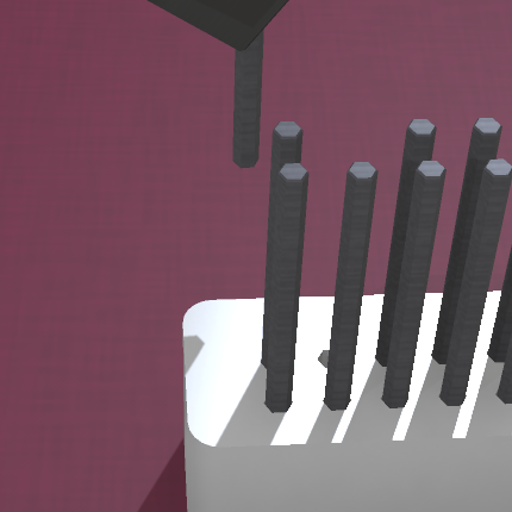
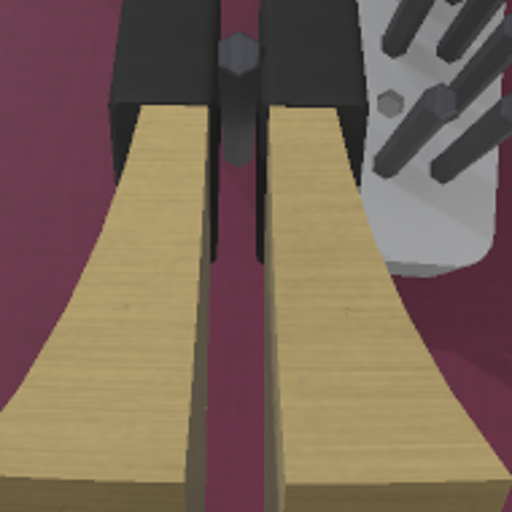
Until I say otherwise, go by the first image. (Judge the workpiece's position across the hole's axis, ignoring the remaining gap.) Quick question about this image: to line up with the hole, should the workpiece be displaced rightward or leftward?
It should be displaced rightward.
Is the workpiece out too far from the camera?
Yes
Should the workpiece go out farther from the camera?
No
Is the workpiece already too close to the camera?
No
